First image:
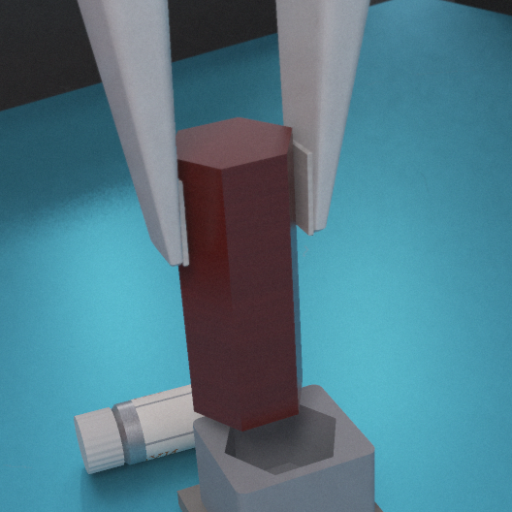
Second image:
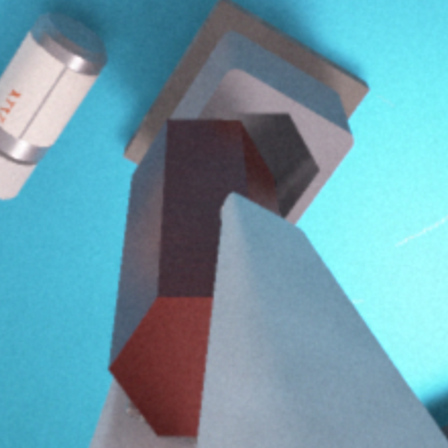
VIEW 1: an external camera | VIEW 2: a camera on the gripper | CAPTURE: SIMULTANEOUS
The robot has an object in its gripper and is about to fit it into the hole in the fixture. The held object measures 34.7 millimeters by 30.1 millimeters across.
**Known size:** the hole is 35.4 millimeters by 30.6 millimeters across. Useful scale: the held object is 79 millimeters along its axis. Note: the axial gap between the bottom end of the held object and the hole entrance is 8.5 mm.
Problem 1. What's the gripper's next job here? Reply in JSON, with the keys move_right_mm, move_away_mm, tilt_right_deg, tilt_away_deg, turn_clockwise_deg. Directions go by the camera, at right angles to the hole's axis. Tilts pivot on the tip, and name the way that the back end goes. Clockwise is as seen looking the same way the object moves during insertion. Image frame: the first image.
{"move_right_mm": 8.5, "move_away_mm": -9.0, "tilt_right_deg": 0, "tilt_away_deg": 0, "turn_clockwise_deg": 0}
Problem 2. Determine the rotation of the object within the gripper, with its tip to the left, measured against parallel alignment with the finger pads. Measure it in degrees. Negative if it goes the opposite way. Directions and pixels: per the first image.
-1.0
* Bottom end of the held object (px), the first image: [249, 394]
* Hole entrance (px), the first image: [281, 435]
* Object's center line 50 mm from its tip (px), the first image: [237, 242]
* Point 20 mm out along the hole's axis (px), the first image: [277, 378]
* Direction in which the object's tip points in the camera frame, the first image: [0.09, 0.86, 0.51]
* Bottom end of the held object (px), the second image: [202, 176]
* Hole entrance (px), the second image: [250, 169]
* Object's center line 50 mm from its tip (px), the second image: [205, 284]
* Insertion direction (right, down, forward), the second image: [-0.04, -0.45, 0.89]
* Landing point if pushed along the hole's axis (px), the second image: [202, 161]
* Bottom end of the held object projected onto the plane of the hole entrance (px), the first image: [250, 418]
